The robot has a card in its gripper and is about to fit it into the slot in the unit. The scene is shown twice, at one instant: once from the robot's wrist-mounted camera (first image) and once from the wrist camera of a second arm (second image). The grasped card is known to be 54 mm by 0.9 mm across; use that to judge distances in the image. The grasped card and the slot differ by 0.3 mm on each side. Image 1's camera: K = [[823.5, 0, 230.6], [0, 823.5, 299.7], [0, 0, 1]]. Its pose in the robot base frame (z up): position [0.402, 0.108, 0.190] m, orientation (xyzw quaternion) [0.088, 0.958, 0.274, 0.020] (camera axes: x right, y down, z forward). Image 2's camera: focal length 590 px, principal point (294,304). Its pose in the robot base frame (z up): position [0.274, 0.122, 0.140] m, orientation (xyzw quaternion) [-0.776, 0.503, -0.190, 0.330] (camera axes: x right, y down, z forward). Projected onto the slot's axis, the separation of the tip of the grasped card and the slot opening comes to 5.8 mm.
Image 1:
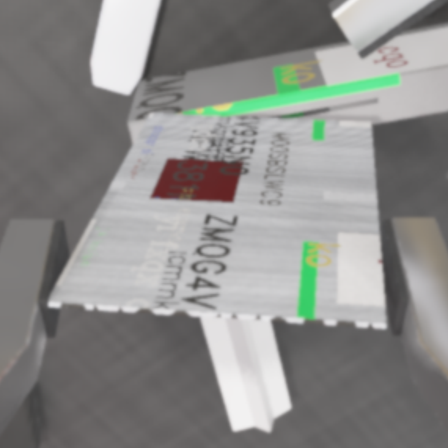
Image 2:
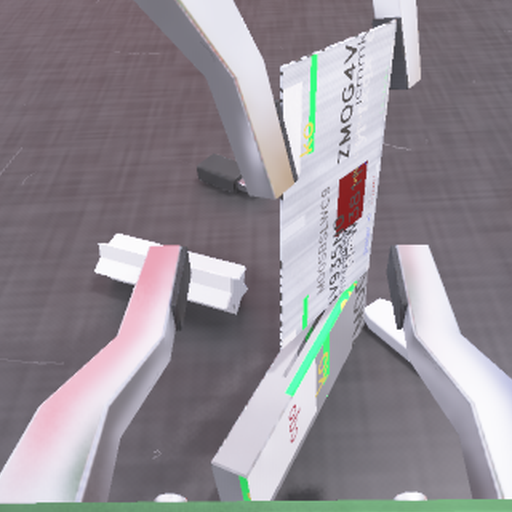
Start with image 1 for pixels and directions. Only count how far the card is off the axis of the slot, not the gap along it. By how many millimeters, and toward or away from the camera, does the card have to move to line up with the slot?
2.7 mm away from the camera.
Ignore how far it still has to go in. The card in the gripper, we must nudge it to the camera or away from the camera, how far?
Away from the camera, 2.7 mm.
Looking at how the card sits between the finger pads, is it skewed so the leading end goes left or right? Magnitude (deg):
7° right
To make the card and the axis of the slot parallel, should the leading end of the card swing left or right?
Left
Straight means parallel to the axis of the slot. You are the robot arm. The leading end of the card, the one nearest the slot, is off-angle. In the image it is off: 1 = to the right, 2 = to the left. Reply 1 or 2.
1
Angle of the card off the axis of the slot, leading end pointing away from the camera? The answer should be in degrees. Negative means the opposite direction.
0
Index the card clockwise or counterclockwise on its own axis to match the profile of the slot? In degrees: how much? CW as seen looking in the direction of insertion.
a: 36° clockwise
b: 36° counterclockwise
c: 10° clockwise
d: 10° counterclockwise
d
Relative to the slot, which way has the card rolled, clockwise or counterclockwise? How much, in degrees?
10° clockwise
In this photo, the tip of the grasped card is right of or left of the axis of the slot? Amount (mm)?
2.6 mm left
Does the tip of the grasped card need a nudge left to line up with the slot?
No
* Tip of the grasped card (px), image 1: (259,118)
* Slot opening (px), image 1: (270,119)
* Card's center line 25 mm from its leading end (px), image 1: (249,160)
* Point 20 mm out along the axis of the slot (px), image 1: (274,149)
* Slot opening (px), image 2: (317,319)
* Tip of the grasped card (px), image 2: (327,305)
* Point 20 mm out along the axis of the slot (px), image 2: (317,277)
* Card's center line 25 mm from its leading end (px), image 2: (331,244)
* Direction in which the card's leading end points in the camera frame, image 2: [-0.02, 0.78, 0.62]
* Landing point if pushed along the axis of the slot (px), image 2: (327,317)
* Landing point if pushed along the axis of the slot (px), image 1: (258,111)
